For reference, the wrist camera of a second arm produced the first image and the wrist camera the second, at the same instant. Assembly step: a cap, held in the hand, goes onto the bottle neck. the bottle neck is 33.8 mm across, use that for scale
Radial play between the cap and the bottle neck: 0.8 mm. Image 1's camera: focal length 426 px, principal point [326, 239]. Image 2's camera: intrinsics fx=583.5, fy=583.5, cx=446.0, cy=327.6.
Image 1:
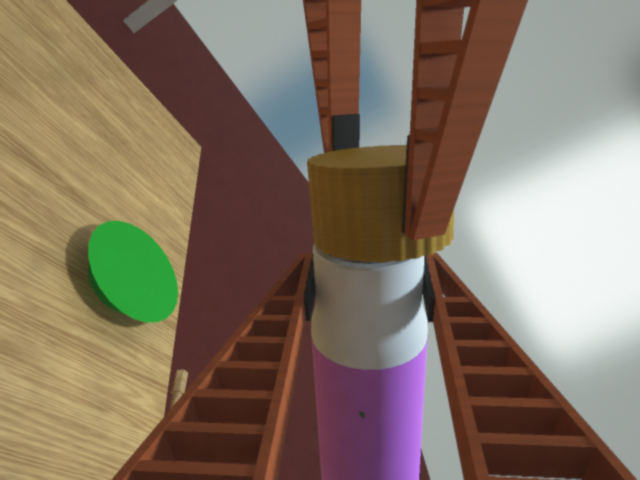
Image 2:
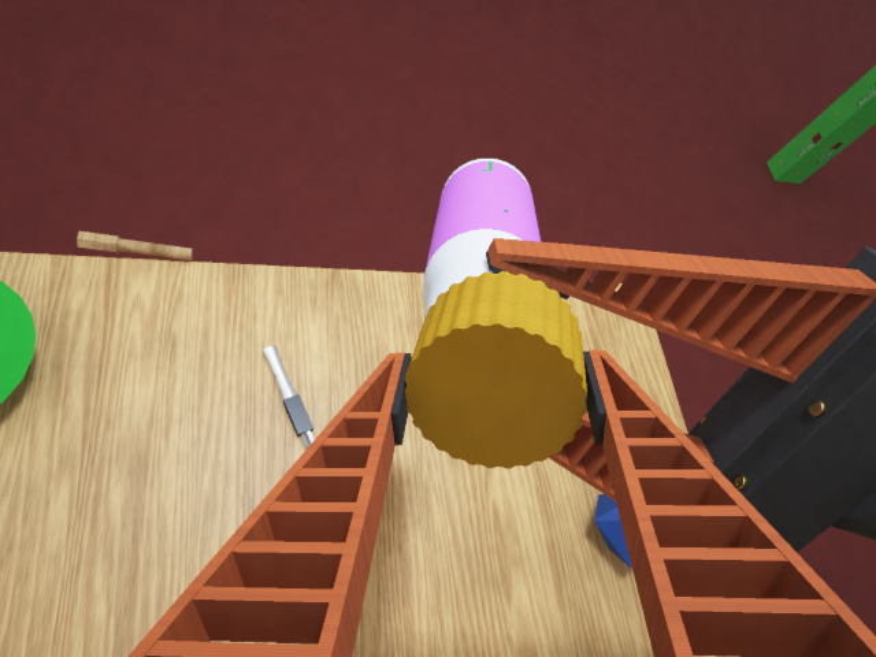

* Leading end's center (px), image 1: [382, 236]
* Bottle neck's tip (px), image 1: [368, 243]
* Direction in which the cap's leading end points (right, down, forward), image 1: [0.08, 0.94, 0.33]
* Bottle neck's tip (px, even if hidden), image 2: [484, 344]
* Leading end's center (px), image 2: [500, 342]
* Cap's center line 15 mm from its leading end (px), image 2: [496, 377]
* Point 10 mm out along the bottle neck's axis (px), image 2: [484, 366]
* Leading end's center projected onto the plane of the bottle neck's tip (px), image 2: [500, 335]
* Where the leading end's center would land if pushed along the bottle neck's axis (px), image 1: [382, 246]
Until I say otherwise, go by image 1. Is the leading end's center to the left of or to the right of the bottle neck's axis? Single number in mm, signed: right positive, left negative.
4.2
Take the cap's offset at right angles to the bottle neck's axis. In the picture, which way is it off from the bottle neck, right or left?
right
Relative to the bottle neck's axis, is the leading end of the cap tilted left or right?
Right
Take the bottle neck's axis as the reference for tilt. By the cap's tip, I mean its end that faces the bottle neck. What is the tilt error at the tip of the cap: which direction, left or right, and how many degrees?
Right, 2°
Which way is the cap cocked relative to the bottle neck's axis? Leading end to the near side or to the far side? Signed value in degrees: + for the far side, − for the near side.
-4
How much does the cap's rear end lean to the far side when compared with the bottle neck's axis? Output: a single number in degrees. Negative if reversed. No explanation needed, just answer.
4
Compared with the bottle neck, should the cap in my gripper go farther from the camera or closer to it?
It should go farther from the camera.
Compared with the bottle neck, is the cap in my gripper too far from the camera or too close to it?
It's too close to the camera.
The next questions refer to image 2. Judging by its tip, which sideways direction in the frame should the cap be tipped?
Left
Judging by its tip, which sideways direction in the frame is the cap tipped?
Right
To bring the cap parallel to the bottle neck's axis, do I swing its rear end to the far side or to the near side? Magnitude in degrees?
0 degrees
